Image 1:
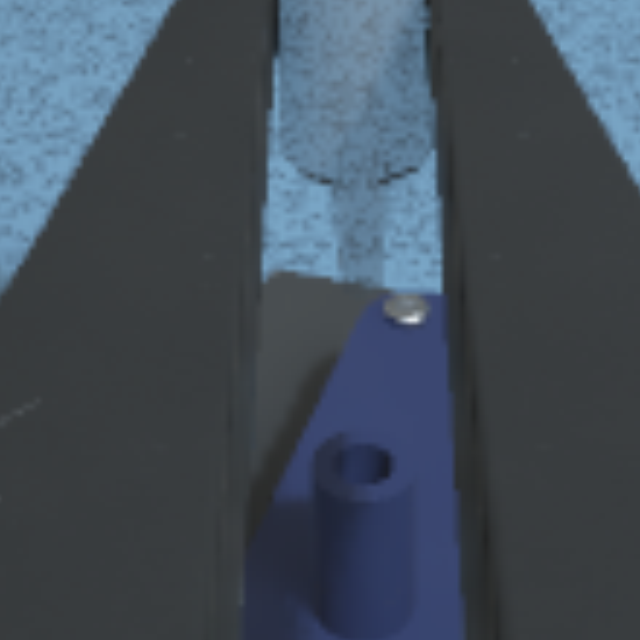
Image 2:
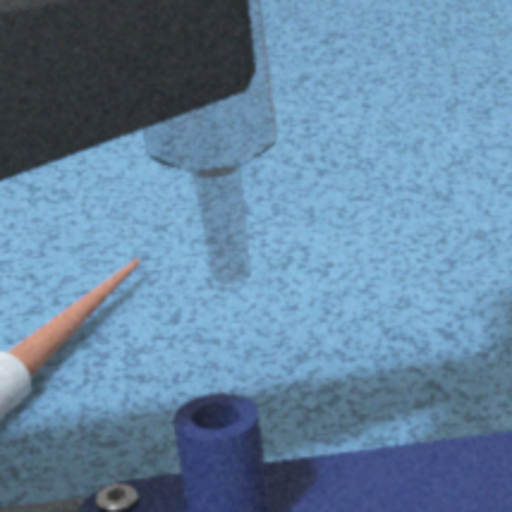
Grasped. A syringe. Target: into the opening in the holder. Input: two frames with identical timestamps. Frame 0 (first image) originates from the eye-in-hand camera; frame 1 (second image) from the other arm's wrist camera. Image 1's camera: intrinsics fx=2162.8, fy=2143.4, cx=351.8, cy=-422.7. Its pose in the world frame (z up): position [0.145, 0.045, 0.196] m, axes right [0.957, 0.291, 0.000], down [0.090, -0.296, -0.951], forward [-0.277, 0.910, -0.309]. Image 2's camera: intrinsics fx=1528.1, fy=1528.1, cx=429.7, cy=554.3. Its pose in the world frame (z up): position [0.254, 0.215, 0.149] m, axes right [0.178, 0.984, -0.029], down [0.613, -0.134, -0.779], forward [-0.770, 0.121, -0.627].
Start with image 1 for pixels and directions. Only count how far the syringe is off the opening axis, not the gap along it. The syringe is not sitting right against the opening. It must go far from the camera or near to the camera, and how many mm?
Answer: Near to the camera, by 4.4 mm.
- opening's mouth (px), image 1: (363, 464)
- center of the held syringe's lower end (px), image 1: (362, 284)
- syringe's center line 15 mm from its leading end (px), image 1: (357, 154)
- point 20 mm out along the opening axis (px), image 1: (364, 294)
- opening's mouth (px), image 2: (215, 416)
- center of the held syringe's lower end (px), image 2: (232, 275)
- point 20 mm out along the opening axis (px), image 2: (195, 268)
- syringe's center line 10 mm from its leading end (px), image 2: (220, 195)
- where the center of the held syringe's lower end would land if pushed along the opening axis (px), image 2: (248, 405)
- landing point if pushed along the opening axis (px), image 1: (362, 434)
